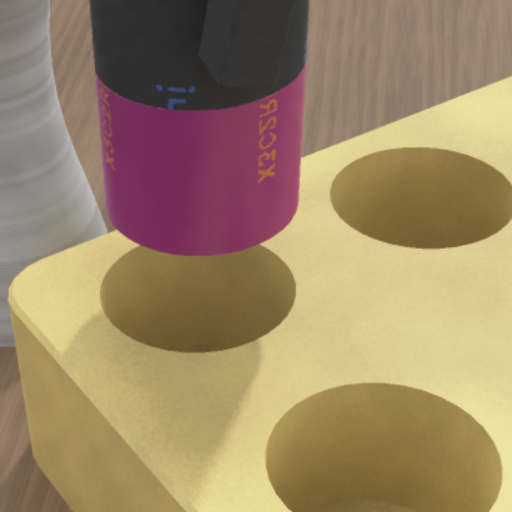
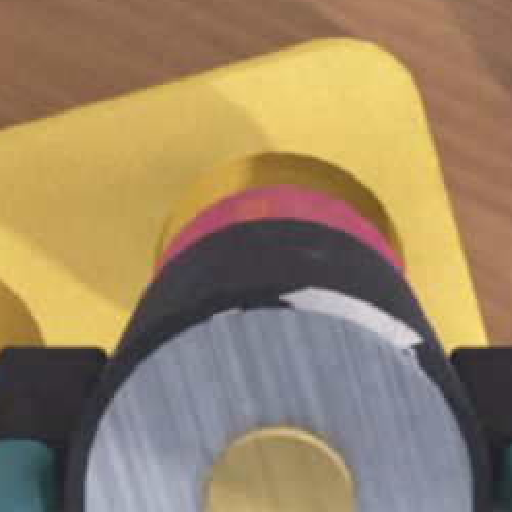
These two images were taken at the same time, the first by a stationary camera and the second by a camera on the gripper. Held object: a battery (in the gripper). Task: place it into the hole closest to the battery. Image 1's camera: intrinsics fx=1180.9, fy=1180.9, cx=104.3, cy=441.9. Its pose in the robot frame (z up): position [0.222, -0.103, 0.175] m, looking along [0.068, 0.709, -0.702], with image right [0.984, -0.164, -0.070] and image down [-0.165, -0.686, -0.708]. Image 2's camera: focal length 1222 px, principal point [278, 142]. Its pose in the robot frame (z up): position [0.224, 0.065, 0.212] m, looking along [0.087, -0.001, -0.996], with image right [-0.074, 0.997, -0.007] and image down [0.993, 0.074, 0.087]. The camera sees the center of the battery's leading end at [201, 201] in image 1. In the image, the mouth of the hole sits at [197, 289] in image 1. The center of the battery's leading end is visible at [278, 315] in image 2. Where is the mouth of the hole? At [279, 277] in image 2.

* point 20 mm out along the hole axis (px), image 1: [195, 195]
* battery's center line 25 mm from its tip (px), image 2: [278, 369]

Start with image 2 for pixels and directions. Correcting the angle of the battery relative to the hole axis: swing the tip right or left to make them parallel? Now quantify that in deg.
0.4° right

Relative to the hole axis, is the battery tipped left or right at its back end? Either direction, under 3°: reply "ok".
ok
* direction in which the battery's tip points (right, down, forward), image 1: [0.07, 0.71, 0.70]
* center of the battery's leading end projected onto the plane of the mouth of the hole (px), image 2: [279, 285]
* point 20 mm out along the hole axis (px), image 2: [278, 309]

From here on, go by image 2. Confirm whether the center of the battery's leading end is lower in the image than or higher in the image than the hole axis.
lower
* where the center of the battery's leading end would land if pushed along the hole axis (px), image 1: [202, 287]
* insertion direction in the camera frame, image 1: [0.07, 0.71, 0.70]
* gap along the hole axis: 18.5 mm
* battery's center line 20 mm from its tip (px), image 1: [200, 94]
